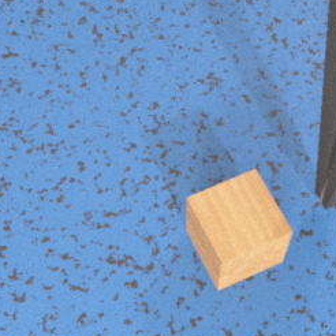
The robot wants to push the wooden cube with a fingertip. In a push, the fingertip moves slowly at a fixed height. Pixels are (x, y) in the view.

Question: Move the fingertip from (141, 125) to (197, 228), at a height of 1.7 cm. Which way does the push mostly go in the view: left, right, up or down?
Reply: down

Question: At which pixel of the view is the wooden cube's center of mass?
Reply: (236, 230)

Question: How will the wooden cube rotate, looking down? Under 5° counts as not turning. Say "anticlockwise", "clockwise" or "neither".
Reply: anticlockwise
